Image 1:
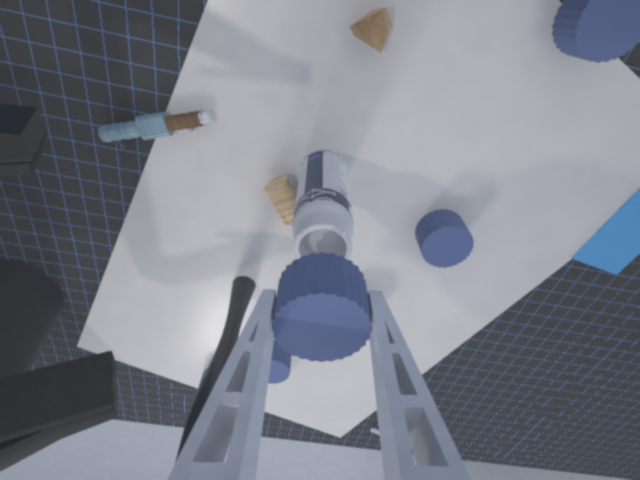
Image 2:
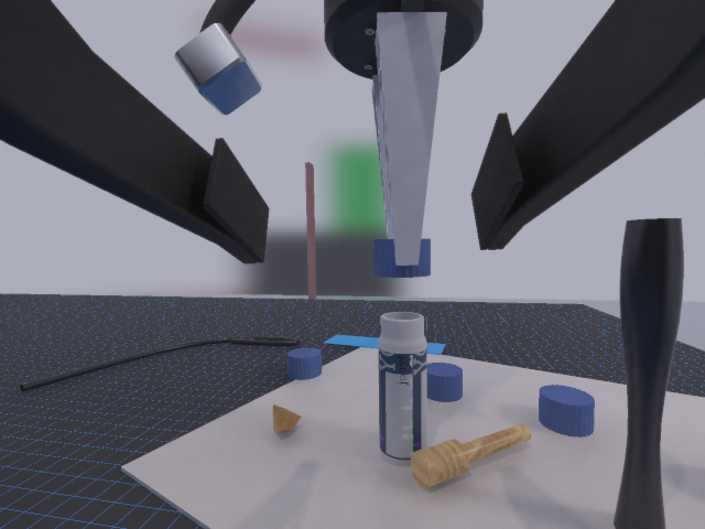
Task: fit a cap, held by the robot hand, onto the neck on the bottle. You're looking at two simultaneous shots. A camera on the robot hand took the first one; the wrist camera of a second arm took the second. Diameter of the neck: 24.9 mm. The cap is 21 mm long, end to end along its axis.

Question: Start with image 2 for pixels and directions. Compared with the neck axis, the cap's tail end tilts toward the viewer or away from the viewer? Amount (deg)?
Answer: 0.0 deg
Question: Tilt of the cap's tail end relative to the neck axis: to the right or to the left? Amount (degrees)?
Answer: 0.0 deg
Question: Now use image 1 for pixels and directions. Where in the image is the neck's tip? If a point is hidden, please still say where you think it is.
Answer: (322, 249)
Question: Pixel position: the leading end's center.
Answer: (322, 287)
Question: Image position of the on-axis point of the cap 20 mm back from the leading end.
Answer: (321, 329)
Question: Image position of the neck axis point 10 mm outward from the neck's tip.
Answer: (322, 264)
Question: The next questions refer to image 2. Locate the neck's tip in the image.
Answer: (402, 315)
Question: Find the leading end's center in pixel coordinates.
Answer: (402, 274)
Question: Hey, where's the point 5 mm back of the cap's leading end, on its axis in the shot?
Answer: (402, 266)
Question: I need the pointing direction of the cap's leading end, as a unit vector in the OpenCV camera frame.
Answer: [0.01, 1.00, 0.06]
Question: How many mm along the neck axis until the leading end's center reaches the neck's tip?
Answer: 23.9 mm
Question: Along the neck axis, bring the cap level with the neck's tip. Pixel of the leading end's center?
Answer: (402, 315)
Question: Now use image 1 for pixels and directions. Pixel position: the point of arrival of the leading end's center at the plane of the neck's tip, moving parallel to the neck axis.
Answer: (322, 249)
